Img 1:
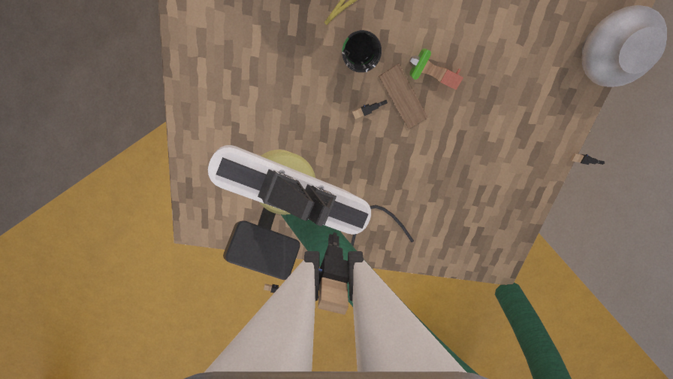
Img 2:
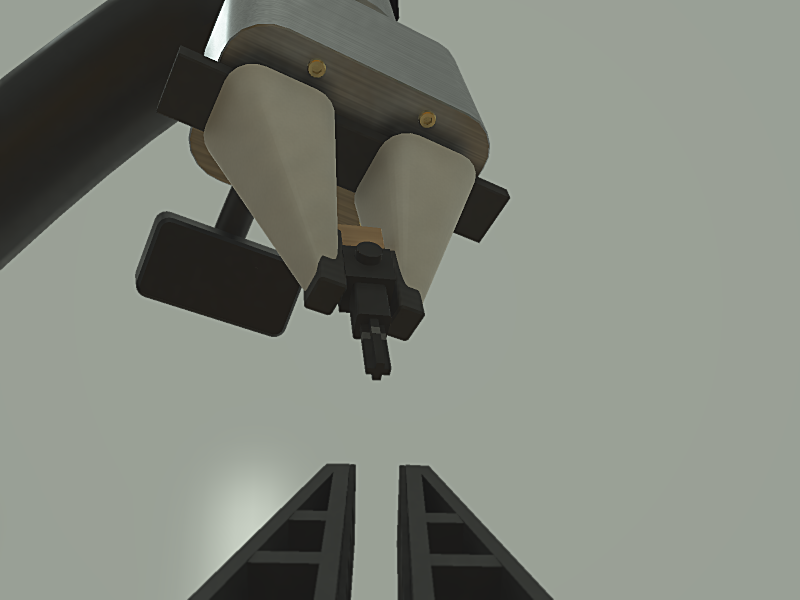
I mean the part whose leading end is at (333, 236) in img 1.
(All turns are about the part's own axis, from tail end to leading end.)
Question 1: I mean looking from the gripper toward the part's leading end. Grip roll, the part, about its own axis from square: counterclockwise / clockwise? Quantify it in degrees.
clockwise, 17°
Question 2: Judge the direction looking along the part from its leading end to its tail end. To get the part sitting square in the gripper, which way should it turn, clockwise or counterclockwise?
clockwise
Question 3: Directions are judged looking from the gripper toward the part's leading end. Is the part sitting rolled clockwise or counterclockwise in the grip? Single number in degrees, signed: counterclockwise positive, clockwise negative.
-17
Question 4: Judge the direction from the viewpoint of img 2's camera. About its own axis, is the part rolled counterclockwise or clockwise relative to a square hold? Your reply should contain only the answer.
counterclockwise
